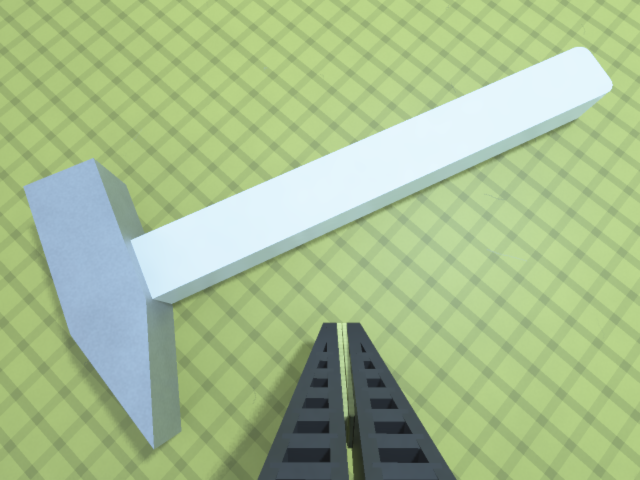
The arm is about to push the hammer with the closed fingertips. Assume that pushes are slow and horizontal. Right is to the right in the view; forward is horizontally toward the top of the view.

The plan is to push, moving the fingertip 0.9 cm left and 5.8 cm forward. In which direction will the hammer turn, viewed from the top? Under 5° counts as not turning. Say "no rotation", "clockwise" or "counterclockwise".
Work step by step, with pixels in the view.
The push goes from (340, 337) to (312, 156).
In the view, it goes mostly up.
The center of mass is at (145, 265).
The push's line passes right of the center of mass.
Pushing up, right of the center of mass, turns it counterclockwise.
Answer: counterclockwise
